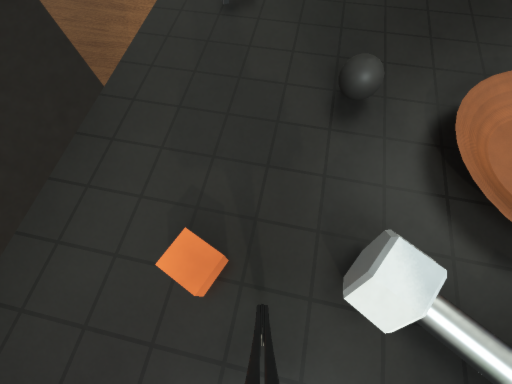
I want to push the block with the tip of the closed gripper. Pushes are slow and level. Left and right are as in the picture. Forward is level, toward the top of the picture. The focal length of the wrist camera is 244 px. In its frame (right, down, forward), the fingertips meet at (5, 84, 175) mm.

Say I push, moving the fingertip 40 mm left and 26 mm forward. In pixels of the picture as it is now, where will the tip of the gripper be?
(209, 271)

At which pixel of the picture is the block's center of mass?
(194, 262)

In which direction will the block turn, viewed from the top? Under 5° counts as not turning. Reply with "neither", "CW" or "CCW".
neither

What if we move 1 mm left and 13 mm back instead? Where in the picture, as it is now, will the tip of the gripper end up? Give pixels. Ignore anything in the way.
(261, 330)
